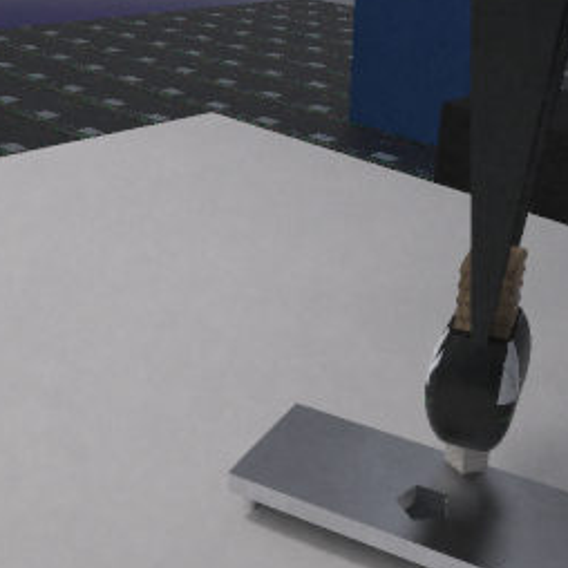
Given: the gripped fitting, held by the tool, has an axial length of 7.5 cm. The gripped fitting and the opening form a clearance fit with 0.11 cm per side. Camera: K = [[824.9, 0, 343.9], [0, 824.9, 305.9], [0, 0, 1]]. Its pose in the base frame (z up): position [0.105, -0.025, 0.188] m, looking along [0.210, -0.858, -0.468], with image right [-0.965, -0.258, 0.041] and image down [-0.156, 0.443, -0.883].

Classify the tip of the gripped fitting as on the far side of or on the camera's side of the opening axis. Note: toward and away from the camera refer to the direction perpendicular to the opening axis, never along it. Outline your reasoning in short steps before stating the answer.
Tip at (466, 461), opening at (423, 503)
Gap along the axis ≈ 1.2 mm
Pushed straight in, it lands at (466, 464)
Its miss has a component of 45.1 px away from the camera
Scale that way ≈ 2.01 px/mm
Offset = 45.1 / 2.01 = 22.4 mm
=> far side

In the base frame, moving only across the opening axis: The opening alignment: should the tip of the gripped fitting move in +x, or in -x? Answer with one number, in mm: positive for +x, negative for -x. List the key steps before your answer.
Move right ≈ -11.9 mm, along [-1.00, -0.07, 0.00]
Move away from the camera ≈ -22.4 mm, along [0.07, -1.00, 0.00]
x: -11.9 × -1.0 + -22.4 × 0.07 = 10.3 mm
=> 10.3

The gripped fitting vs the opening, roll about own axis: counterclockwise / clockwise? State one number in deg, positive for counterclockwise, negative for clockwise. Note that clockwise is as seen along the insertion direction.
6

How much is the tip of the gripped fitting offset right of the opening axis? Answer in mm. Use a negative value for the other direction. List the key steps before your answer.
Tip at (466, 461), opening at (423, 503)
Gap along the axis ≈ 1.2 mm
Pushed straight in, it lands at (466, 464)
Its miss has a component of 37.7 px right
Scale that way ≈ 3.16 px/mm
Offset = 37.7 / 3.16 = 11.9 mm
=> 11.9

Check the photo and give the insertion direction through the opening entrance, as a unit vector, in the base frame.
[0.00, 0.00, -1.00]

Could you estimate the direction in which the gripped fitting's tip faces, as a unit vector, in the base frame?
[0.00, 0.00, -1.00]

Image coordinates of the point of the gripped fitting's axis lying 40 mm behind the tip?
(481, 357)

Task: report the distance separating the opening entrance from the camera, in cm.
26.4 cm

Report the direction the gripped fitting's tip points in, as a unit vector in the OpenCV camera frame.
[-0.04, 0.88, 0.47]

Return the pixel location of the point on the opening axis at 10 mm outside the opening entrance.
(426, 477)
